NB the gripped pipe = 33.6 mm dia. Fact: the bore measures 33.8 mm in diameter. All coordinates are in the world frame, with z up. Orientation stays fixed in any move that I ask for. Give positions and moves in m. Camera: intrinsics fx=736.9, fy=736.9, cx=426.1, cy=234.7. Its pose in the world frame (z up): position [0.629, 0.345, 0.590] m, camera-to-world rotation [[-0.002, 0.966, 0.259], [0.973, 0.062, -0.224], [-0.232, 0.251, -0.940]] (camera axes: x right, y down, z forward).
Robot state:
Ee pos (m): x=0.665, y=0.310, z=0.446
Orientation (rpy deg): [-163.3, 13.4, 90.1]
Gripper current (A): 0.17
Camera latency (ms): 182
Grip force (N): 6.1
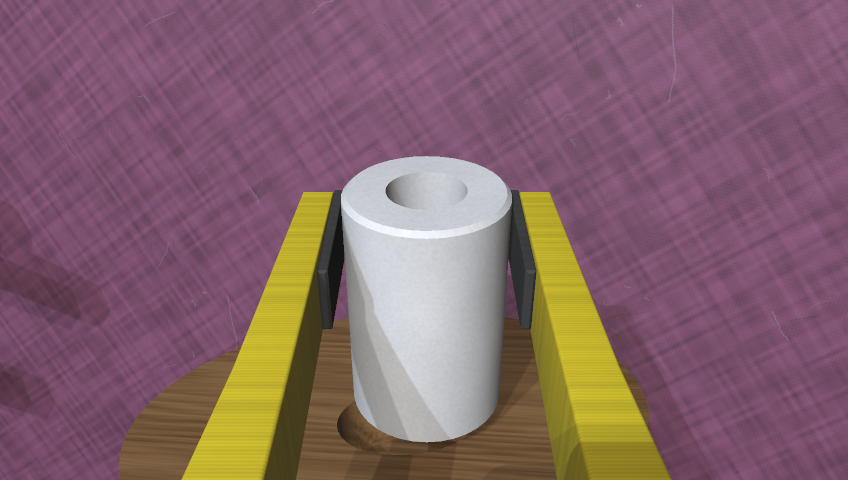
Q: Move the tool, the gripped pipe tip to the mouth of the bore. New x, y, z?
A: x=0.673, y=0.306, z=0.446
